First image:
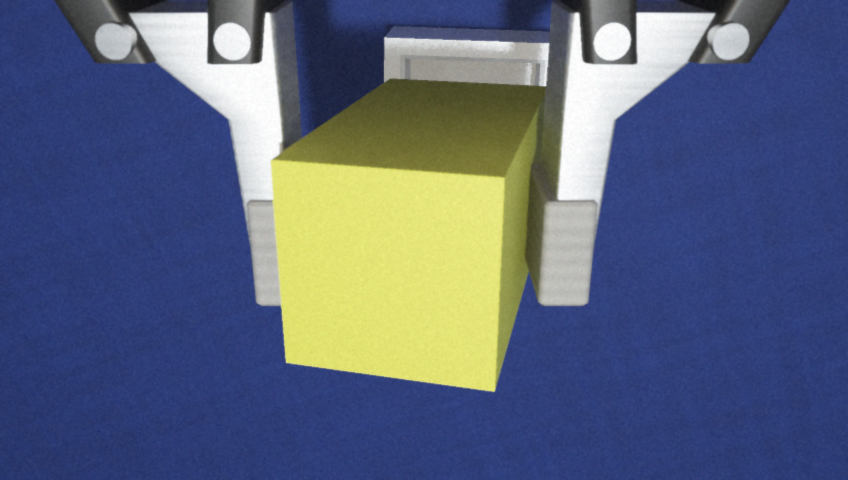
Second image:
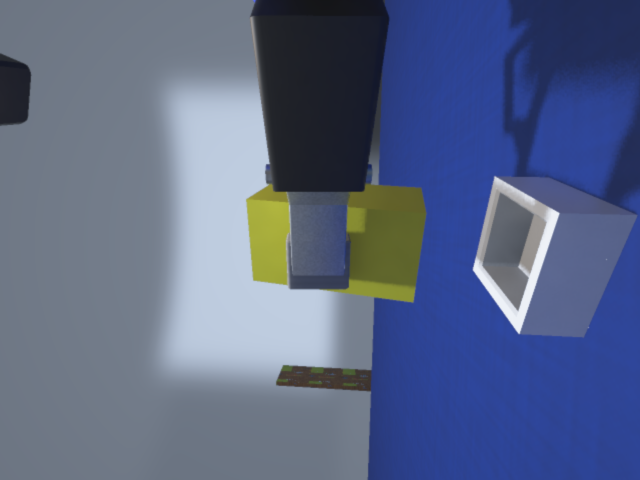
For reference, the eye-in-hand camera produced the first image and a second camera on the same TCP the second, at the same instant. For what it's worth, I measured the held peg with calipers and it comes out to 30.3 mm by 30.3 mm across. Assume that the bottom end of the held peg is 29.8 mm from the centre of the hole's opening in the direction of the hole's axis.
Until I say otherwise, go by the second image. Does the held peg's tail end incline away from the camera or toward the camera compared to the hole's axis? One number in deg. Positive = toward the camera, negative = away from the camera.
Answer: -9
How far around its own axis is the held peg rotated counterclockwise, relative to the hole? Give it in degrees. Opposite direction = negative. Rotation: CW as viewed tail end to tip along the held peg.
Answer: 1
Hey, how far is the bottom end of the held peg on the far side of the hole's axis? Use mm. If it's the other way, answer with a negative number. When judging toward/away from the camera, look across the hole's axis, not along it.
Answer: -1
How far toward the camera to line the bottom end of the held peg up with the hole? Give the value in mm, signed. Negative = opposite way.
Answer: -1
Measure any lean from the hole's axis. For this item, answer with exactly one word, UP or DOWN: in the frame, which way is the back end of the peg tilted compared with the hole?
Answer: UP
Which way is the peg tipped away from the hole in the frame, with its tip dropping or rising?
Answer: dropping
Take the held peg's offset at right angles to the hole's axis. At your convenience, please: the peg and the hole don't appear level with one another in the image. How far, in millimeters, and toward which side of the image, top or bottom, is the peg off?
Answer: Toward the top, 1 mm
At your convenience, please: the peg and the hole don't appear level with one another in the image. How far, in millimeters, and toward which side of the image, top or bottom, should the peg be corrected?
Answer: Toward the bottom, 1 mm
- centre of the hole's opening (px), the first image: (469, 128)
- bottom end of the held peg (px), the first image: (465, 159)
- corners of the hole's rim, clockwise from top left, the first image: (404, 59), (541, 64), (530, 193), (402, 187)
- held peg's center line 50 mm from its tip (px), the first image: (396, 261)
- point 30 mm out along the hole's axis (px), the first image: (465, 167)
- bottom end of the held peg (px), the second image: (417, 241)
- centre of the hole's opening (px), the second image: (505, 248)
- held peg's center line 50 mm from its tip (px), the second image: (280, 228)
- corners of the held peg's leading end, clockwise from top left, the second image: (421, 187), (426, 213), (413, 302), (411, 260)
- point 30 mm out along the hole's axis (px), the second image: (416, 245)
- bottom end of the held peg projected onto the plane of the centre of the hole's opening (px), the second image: (506, 244)
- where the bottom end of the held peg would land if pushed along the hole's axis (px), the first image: (469, 121)
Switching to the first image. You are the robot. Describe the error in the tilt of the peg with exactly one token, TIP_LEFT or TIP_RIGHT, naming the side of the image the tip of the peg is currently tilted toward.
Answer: TIP_RIGHT
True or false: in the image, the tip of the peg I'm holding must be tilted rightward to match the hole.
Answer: False
